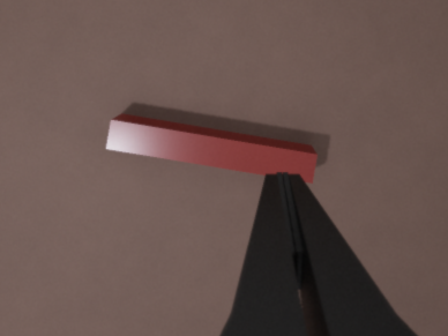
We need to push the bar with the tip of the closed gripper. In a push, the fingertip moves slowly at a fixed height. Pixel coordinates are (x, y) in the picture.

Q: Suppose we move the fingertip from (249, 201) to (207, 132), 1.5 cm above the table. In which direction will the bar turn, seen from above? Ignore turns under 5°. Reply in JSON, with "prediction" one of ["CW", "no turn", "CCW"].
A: {"prediction": "CCW"}
